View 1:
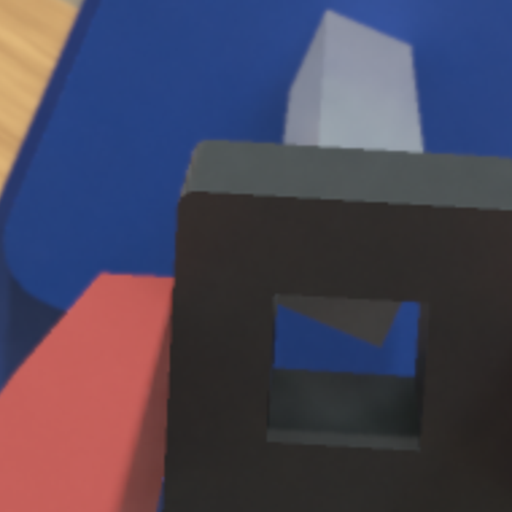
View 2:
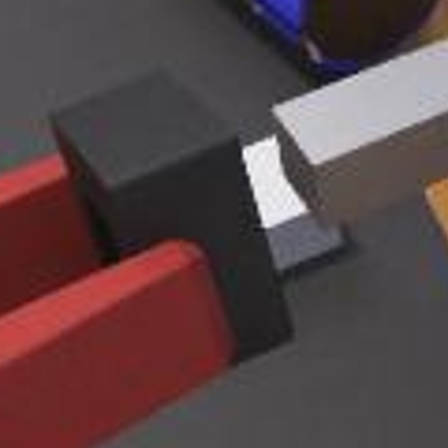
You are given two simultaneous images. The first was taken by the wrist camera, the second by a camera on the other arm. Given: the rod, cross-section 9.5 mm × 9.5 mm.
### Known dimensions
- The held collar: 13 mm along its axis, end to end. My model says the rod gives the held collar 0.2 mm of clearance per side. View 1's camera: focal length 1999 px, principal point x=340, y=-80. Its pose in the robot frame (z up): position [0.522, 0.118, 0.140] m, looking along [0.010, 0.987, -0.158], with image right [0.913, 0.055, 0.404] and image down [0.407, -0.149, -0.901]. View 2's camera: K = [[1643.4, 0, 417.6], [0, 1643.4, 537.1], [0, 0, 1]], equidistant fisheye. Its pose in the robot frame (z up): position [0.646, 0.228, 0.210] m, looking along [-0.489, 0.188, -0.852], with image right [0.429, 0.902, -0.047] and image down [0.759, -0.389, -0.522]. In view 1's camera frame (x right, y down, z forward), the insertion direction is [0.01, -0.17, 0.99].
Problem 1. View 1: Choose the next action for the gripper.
Turn the held collar 20.4 degrees clockwise, as seen from its back end. Then push it straight on.
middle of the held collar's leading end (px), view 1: x=348, y=304
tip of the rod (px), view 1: x=348, y=267
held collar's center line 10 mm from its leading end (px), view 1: x=347, y=357
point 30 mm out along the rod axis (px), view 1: x=347, y=438
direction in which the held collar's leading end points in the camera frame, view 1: [0.01, -0.16, 0.99]
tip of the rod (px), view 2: x=297, y=170
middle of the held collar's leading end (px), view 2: x=227, y=199
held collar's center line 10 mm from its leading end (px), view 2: x=135, y=238
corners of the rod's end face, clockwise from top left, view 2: x=271, y=108, x=313, y=165, x=322, y=231, x=282, y=174
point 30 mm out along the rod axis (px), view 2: x=20, y=291
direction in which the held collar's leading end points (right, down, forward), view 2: [0.88, -0.42, 0.22]
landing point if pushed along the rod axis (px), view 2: x=297, y=170
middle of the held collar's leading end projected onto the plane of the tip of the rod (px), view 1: x=348, y=267
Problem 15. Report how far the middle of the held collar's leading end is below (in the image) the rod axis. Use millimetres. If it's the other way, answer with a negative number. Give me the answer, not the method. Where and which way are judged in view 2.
0
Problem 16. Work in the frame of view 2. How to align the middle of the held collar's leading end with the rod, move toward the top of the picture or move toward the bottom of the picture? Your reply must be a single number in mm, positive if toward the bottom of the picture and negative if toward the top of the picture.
0
